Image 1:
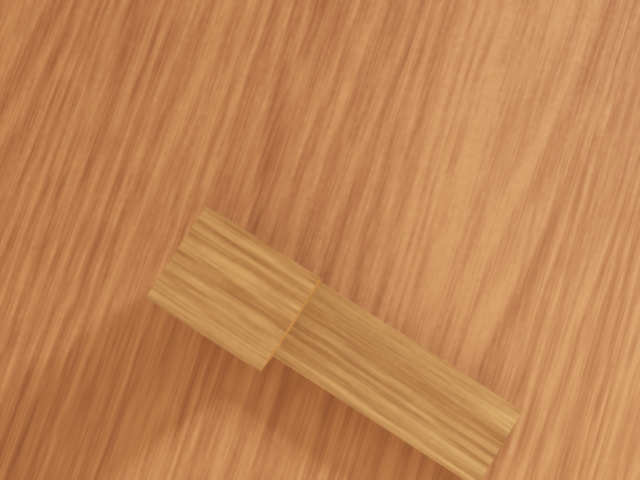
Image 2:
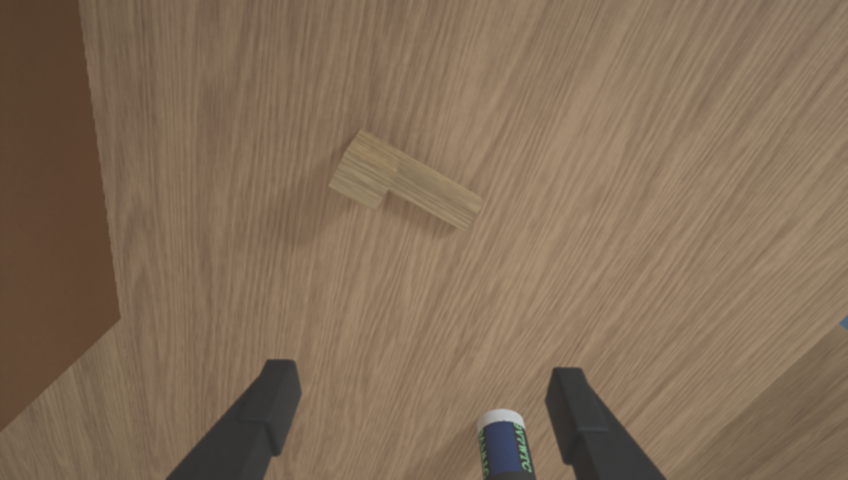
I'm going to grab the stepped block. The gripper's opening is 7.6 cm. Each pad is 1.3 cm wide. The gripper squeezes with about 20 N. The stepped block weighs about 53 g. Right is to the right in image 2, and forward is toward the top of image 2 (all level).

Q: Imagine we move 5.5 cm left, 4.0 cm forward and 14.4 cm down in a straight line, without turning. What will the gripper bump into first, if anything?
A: Nothing
